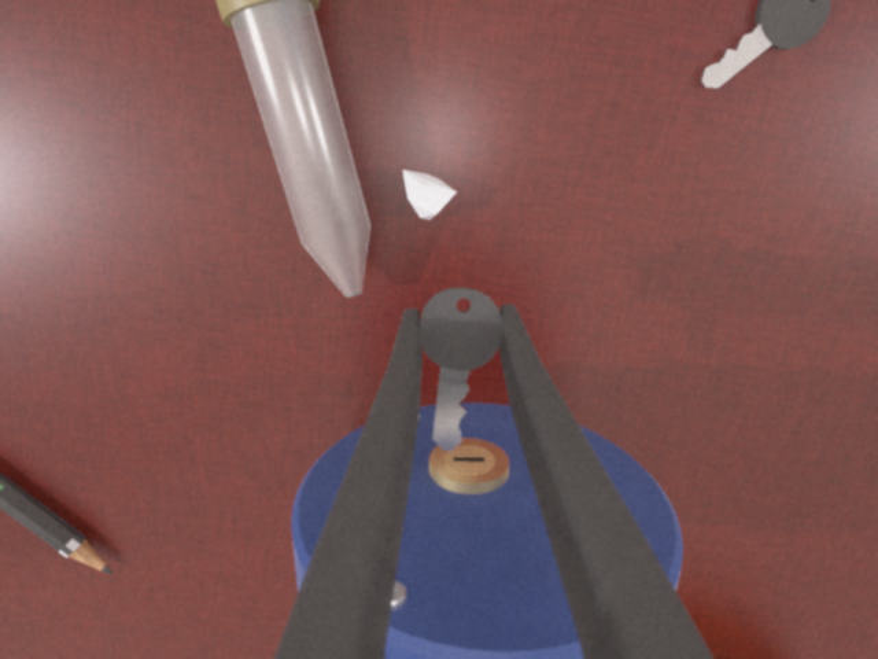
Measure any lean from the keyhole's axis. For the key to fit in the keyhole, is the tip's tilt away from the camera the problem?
No
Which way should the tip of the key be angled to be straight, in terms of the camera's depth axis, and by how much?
Away from the camera, 11°
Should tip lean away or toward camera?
away
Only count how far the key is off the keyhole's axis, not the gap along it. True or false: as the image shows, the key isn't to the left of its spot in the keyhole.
False
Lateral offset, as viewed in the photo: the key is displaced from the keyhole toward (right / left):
Left
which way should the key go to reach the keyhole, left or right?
right
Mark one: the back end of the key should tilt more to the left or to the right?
left
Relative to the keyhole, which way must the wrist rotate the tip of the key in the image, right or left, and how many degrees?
Right, 5 degrees
